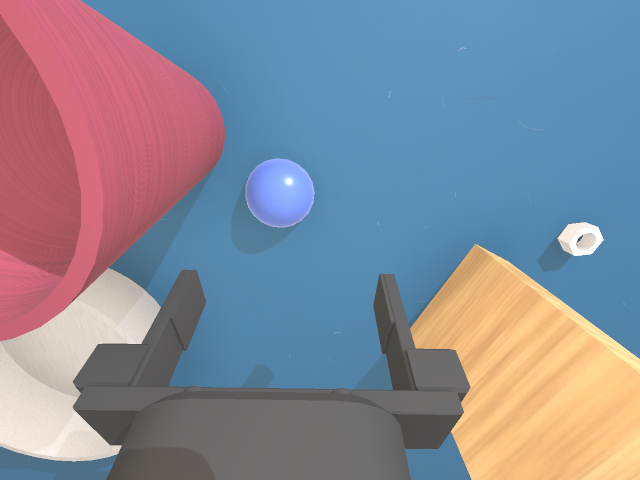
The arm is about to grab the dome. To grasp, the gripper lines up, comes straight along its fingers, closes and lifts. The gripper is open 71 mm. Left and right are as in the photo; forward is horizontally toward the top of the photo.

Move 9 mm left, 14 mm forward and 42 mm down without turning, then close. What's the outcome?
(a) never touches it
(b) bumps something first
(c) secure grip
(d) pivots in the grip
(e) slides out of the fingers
e
